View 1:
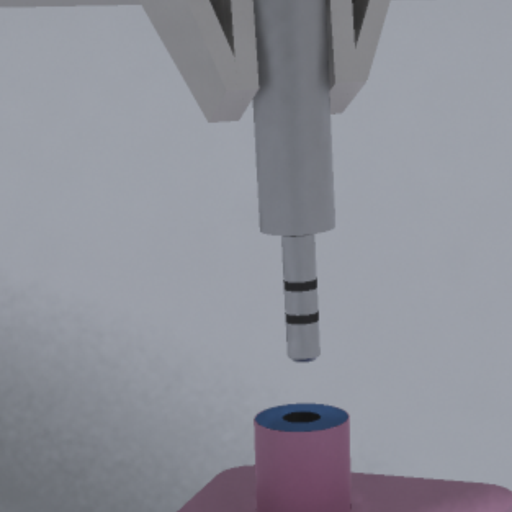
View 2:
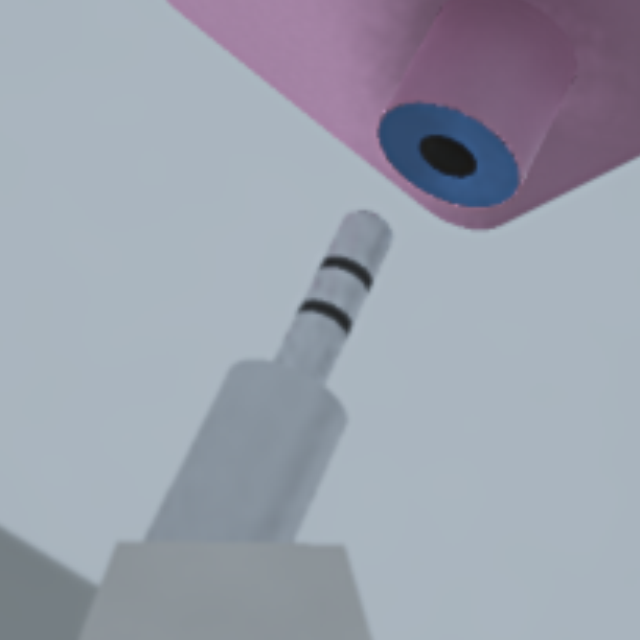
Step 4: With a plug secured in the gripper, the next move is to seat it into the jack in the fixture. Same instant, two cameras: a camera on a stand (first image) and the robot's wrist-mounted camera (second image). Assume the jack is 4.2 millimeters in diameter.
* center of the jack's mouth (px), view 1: [301, 417]
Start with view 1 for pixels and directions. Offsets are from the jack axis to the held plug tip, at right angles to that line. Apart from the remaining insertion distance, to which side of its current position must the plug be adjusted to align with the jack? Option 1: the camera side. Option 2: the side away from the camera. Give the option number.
2
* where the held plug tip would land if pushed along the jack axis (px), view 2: [414, 142]
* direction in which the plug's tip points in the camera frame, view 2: [0.38, -0.76, 0.52]
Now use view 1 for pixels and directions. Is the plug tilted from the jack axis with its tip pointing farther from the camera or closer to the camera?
closer
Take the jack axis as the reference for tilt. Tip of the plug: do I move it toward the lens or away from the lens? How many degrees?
Away from the lens, 2°
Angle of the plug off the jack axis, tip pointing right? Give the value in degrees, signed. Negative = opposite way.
+1
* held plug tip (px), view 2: [371, 223]
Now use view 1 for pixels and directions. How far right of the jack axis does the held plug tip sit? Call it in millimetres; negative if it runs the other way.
+0.4
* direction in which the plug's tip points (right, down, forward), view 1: [0.07, 0.95, 0.30]
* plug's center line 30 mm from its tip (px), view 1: [290, 72]
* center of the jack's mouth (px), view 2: [448, 156]
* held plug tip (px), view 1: [304, 359]
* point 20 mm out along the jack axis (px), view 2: [322, 397]
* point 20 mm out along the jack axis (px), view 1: [297, 235]
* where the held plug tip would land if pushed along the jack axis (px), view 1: [305, 424]
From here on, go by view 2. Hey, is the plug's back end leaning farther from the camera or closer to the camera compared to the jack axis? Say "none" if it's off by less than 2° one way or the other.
none
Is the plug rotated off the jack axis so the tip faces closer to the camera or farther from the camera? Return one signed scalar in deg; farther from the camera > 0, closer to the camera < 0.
+1
